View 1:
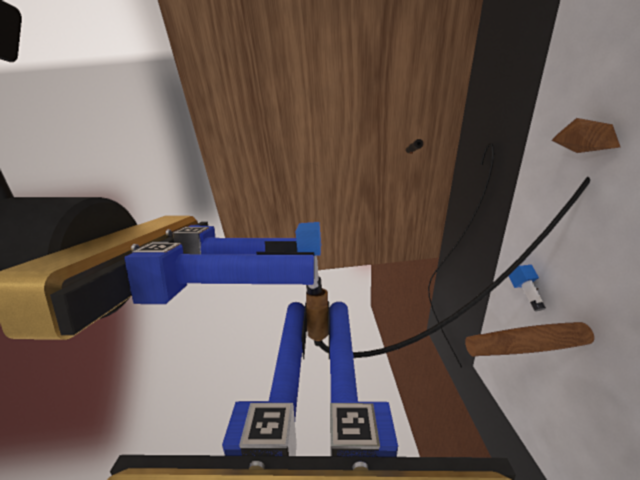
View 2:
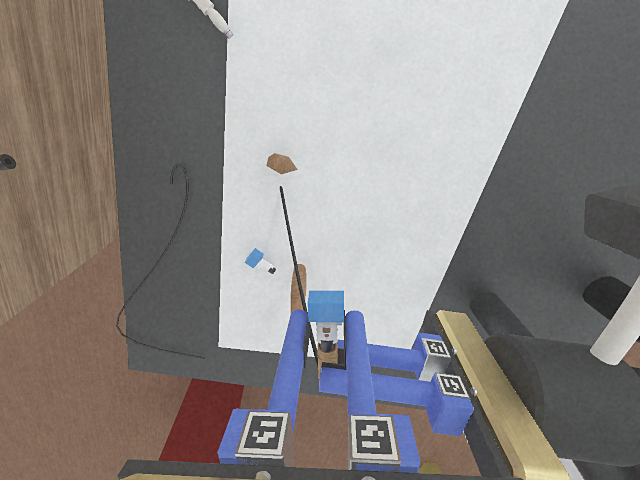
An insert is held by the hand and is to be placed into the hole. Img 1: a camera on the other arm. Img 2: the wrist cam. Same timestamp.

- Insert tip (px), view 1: (314, 291)
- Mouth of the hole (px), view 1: (316, 292)
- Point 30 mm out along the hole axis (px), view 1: (315, 245)
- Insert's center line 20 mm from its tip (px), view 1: (311, 261)
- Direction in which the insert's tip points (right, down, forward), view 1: [0.08, 0.96, 0.26]
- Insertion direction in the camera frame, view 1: [0.02, 0.96, 0.26]
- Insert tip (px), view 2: (327, 346)
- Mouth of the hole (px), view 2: (327, 345)
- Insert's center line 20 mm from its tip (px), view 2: (326, 323)
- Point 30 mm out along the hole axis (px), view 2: (326, 308)
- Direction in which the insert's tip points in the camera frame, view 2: [0.03, 0.89, 0.45]
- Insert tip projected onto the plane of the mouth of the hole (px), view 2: (327, 346)
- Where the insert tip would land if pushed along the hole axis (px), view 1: (314, 292)

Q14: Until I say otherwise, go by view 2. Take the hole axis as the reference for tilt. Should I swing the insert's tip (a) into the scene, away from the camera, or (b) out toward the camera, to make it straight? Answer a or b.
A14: b

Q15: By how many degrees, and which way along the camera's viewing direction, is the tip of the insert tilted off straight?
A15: 4° away from the camera

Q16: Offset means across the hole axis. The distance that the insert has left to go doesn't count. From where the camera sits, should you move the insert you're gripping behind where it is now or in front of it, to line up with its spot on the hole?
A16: Behind

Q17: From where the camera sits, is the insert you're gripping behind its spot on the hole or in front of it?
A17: In front
